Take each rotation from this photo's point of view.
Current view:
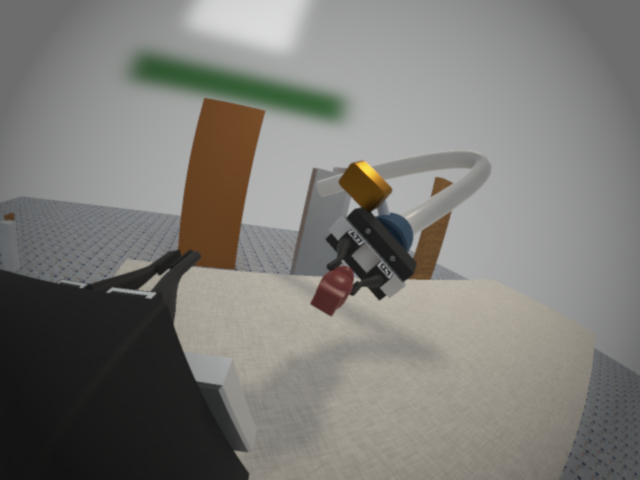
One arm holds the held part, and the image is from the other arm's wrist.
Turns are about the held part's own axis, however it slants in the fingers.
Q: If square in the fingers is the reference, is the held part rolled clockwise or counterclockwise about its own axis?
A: counterclockwise
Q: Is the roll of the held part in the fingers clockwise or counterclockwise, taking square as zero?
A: counterclockwise
